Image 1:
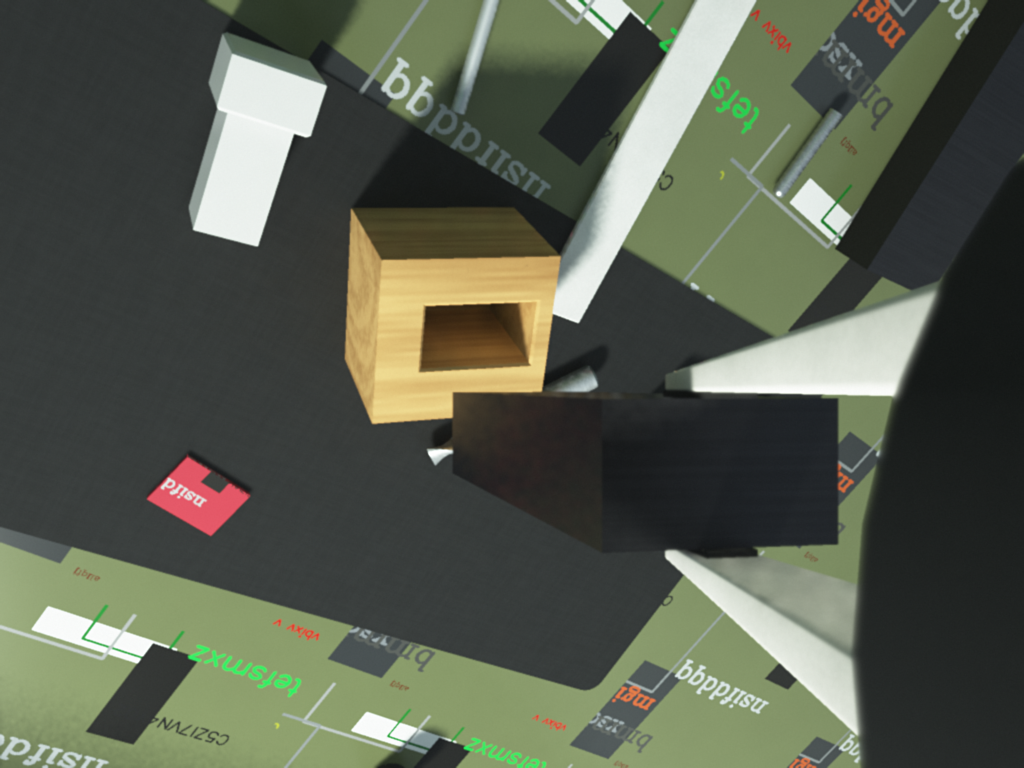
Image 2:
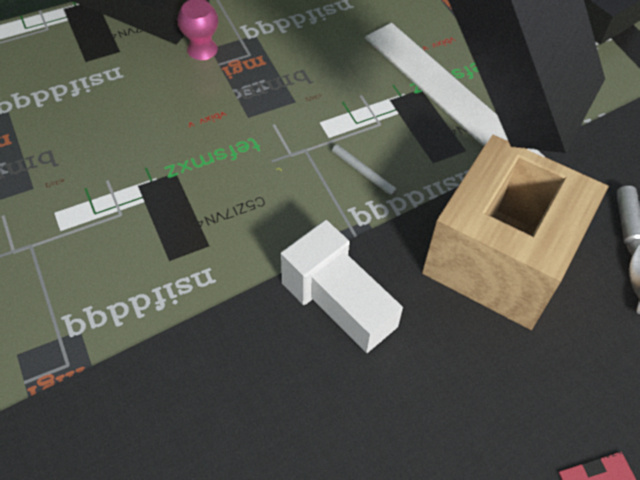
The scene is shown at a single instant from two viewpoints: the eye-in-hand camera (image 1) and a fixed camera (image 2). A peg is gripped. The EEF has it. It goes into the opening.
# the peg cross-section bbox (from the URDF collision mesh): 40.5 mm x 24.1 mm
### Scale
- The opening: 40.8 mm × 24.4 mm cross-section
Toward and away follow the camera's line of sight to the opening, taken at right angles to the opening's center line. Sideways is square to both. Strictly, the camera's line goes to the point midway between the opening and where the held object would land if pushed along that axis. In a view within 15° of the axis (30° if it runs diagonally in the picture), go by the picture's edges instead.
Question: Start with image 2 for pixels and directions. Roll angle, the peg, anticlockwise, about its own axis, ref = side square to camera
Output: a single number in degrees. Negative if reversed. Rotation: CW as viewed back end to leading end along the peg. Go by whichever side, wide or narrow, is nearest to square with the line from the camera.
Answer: -36
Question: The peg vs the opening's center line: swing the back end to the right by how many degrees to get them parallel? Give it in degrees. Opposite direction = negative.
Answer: 29
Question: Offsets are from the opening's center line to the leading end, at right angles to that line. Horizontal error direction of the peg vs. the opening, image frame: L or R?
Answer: L
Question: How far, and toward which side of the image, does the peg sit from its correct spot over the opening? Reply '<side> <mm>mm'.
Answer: left 1.1mm
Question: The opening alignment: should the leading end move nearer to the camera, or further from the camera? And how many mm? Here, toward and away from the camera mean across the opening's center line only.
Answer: Further, 7.9 mm
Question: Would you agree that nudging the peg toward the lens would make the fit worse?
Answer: Yes
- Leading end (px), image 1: (519, 431)
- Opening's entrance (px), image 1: (479, 336)
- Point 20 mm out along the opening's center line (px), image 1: (497, 362)
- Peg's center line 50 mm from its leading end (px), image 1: (562, 440)
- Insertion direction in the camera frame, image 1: [-0.32, -0.48, 0.82]
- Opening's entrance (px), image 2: (525, 194)
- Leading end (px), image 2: (557, 113)
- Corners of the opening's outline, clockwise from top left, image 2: (519, 156), (564, 176), (532, 235), (485, 212)
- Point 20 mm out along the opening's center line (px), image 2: (536, 168)
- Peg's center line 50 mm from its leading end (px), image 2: (524, 16)
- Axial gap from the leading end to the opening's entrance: 65.1 mm
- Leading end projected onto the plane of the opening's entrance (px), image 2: (518, 205)
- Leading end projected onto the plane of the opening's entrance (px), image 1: (458, 336)
